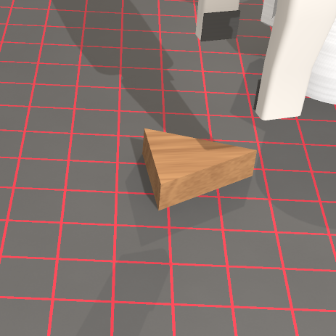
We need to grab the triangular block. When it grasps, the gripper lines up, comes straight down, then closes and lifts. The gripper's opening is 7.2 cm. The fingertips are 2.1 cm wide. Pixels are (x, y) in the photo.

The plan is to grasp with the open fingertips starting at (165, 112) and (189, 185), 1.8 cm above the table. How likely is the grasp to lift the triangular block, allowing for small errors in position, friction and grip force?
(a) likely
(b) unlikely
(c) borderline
c
